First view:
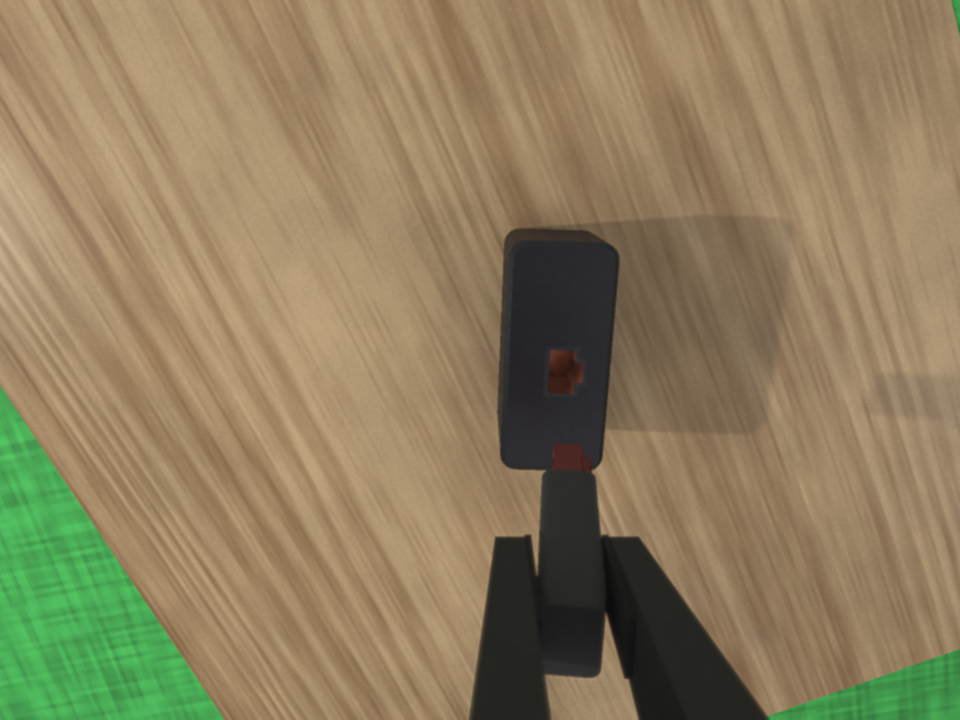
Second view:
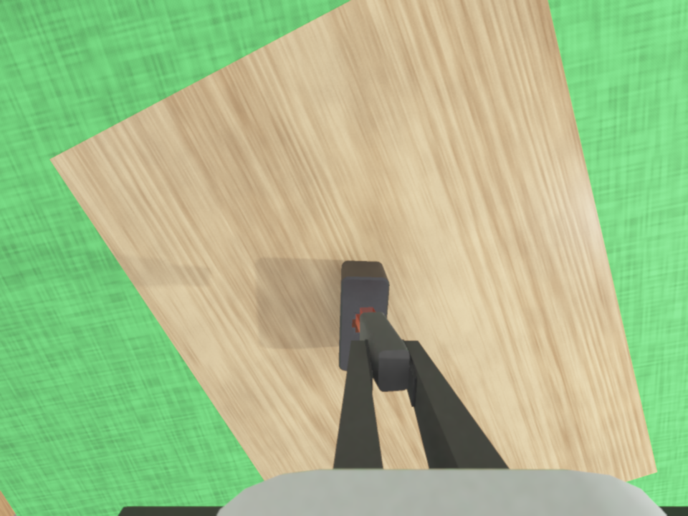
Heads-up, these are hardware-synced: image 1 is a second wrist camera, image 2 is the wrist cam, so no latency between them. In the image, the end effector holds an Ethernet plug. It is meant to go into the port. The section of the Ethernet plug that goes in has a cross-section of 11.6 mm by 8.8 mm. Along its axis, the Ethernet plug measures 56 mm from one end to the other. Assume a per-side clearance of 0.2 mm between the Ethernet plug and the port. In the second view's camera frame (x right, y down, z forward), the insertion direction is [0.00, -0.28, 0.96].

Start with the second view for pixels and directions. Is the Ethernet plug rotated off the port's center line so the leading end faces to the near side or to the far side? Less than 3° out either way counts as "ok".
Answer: Far side
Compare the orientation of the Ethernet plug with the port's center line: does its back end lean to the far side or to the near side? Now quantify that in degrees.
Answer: Near side, 6°
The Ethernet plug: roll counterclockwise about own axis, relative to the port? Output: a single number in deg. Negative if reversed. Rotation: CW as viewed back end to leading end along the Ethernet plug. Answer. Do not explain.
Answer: 2
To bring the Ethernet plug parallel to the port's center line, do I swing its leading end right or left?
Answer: Right
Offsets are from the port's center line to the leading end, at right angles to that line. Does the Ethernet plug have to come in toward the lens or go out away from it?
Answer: out
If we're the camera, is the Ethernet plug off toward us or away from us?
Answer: toward us
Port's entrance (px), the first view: [561, 372]
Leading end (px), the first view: [566, 464]
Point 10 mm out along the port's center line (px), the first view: [566, 383]
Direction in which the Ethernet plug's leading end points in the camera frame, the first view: [0.11, -0.39, 0.91]
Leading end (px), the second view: [366, 318]
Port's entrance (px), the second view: [361, 323]
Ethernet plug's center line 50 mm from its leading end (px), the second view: [389, 363]
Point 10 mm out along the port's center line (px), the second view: [362, 331]
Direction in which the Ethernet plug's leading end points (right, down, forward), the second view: [-0.11, -0.15, 0.98]
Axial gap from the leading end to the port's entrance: 24.2 mm
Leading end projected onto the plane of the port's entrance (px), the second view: [363, 299]
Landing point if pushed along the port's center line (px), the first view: [556, 427]
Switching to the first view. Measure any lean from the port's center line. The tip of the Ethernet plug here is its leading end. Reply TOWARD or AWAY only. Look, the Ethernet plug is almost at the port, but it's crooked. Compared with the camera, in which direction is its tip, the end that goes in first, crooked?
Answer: TOWARD
